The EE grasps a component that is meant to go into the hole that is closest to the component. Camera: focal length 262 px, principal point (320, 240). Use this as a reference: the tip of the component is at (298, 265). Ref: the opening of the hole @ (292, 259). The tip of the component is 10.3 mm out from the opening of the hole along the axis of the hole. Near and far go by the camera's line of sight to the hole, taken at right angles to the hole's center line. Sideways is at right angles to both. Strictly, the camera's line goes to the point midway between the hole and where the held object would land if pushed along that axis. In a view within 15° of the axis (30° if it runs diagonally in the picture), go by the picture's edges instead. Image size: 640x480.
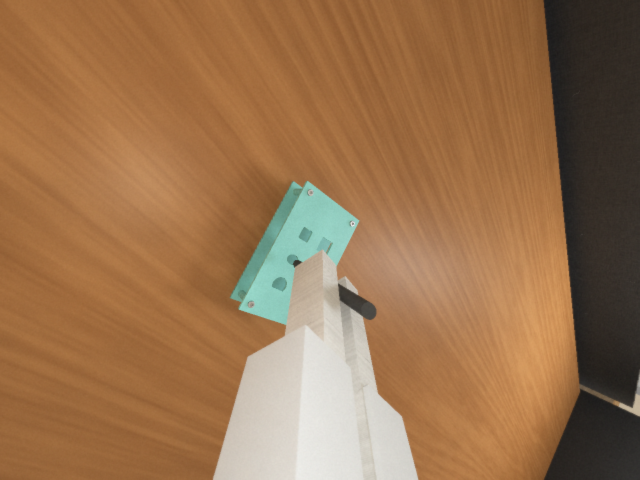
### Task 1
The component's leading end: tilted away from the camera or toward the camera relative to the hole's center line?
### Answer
Away

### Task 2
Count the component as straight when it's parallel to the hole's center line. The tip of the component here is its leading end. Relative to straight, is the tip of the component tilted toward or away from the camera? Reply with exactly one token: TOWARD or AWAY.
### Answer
AWAY

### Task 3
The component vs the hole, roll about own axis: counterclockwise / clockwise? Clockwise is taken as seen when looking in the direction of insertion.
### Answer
Clockwise

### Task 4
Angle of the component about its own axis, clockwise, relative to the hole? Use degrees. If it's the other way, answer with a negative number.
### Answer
18.1

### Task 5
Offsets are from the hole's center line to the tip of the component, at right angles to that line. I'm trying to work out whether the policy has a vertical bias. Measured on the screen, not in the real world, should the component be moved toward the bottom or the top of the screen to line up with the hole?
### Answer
Top
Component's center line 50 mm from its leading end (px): (334, 288)
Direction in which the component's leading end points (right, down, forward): [-0.41, -0.13, 0.90]
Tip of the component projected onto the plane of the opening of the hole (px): (290, 261)
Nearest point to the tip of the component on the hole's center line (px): (300, 263)
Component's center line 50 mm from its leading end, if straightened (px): (349, 291)
